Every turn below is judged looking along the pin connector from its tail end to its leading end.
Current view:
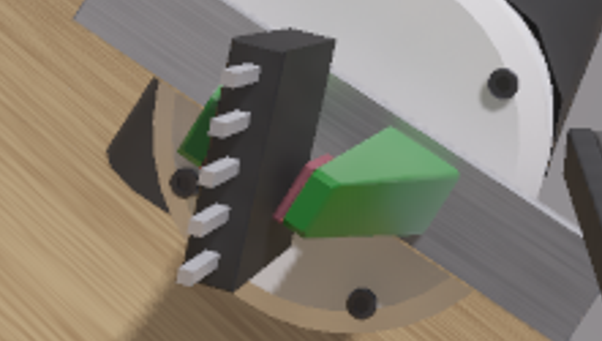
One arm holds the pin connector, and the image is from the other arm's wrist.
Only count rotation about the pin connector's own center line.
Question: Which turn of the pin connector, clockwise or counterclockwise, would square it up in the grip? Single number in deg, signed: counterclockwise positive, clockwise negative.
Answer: 19
